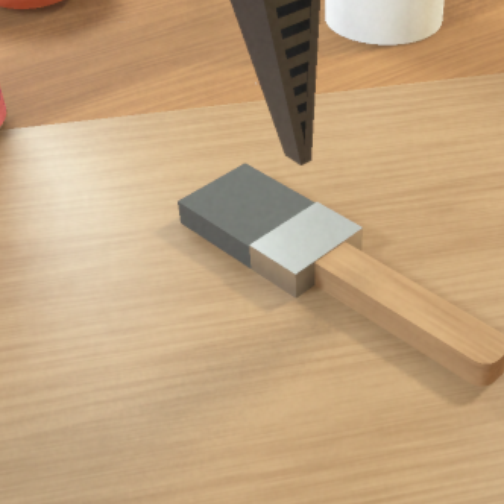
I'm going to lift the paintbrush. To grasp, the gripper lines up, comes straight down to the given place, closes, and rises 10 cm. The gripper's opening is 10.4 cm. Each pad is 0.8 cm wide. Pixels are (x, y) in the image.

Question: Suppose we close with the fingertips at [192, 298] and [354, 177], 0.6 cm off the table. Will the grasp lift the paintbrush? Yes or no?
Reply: Yes
